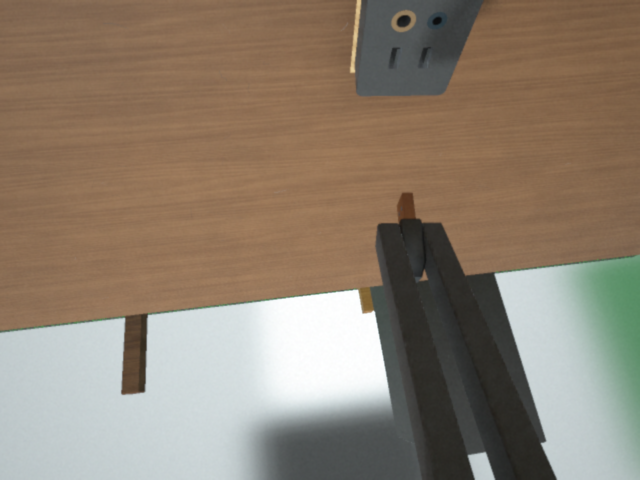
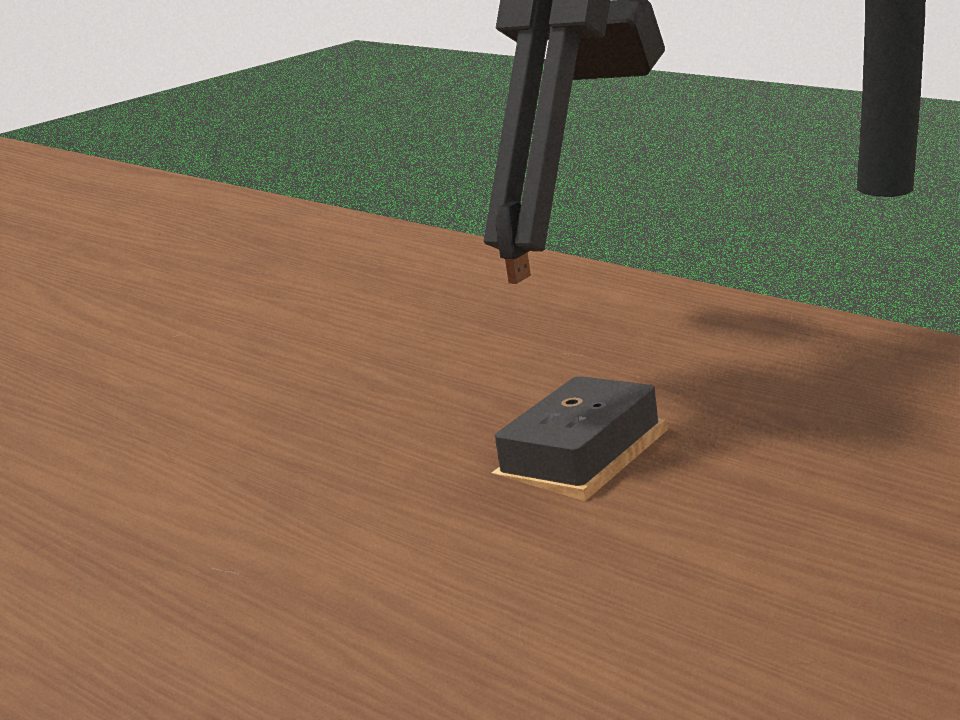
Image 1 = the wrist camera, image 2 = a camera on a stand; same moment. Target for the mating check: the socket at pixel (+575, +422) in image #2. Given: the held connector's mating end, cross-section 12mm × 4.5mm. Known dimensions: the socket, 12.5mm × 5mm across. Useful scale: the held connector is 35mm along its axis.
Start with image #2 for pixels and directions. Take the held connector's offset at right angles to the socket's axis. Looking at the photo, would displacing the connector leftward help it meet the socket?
No
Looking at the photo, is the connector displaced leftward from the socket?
Yes
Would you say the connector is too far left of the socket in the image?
Yes
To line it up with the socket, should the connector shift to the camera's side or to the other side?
the camera's side
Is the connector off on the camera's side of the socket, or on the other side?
the other side
